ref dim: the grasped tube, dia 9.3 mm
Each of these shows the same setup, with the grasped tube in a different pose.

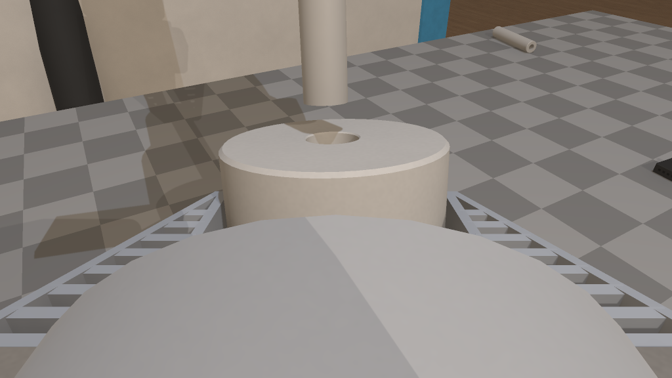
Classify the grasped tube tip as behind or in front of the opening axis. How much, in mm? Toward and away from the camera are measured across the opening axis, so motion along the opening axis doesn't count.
Behind, 5.6 mm
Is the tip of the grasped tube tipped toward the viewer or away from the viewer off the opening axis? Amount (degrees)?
0 degrees
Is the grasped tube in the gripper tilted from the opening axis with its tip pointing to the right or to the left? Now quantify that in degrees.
0 degrees

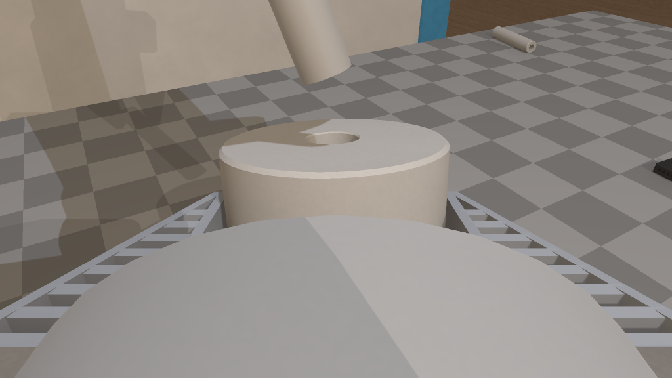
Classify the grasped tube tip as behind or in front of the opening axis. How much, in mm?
In front, 7.6 mm
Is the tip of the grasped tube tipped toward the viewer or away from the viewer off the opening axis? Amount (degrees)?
Away, 5 degrees
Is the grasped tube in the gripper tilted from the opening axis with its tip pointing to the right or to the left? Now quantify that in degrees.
Right, 19 degrees

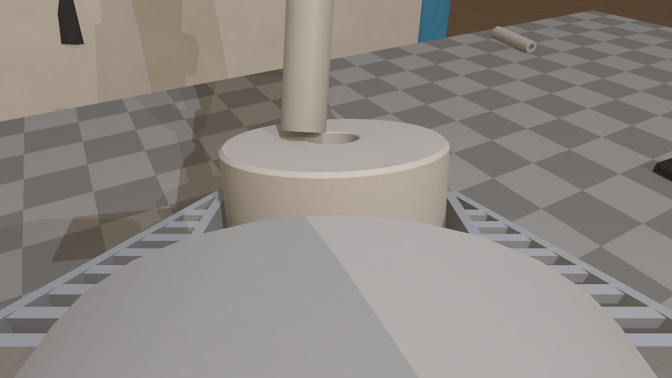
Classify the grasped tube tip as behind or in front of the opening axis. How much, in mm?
Behind, 2.1 mm
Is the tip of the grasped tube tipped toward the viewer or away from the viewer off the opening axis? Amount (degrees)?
Toward, 10 degrees
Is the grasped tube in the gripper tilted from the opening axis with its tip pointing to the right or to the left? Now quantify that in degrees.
Left, 6 degrees

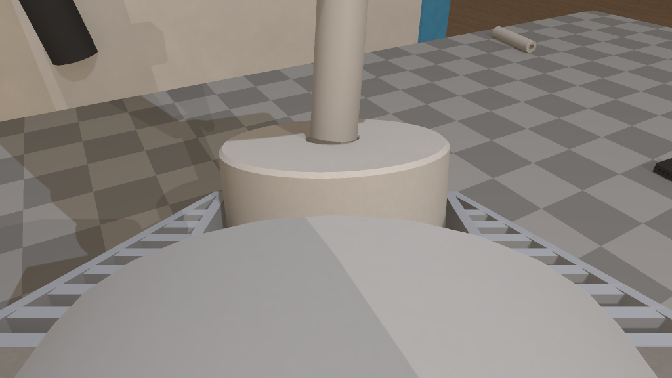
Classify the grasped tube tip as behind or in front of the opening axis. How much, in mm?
In front, 1.8 mm
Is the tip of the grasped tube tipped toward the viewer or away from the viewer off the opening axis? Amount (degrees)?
Toward, 1 degree
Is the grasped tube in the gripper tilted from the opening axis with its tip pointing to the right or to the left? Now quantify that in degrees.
Left, 5 degrees

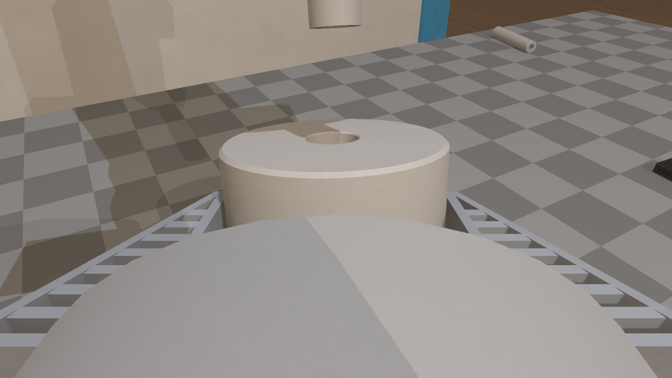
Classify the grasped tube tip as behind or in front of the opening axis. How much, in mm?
In front, 4.1 mm
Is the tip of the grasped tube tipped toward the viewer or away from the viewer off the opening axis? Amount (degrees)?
Toward, 2 degrees
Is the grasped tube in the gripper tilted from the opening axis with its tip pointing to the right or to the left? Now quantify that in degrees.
Right, 1 degree

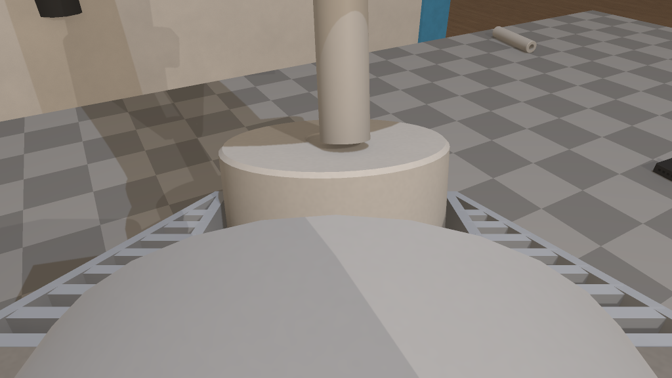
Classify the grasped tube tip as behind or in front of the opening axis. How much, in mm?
In front, 7.8 mm
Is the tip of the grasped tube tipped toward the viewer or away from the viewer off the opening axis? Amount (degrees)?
Toward, 3 degrees
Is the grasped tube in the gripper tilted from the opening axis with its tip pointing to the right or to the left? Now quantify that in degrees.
Right, 1 degree

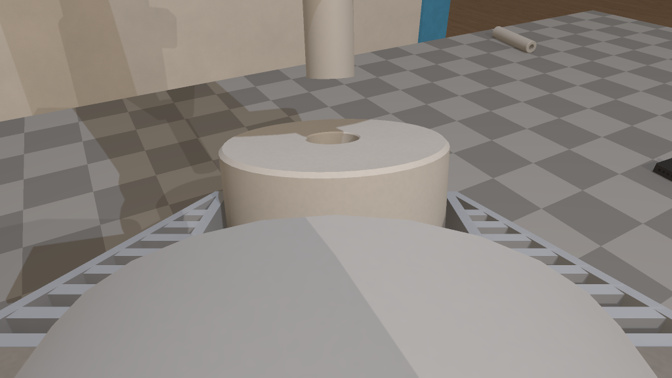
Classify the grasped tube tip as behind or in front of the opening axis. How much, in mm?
0.0 mm
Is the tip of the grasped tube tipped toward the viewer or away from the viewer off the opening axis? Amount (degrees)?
0 degrees
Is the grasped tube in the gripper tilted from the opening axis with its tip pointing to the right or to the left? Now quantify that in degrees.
0 degrees

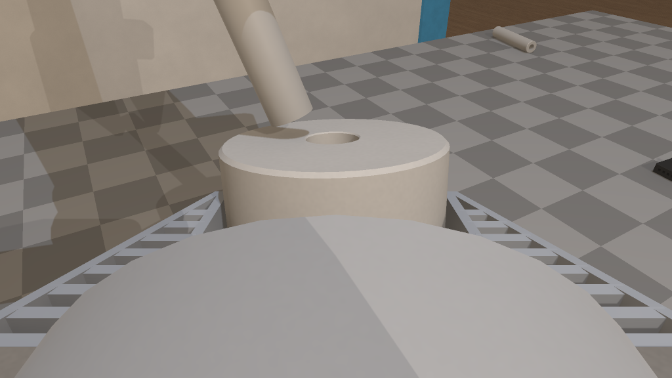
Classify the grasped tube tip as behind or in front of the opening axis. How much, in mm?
Behind, 3.5 mm
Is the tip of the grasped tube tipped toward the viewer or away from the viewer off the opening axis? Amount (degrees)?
Away, 3 degrees
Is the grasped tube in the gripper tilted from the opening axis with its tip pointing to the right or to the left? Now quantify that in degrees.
Right, 20 degrees
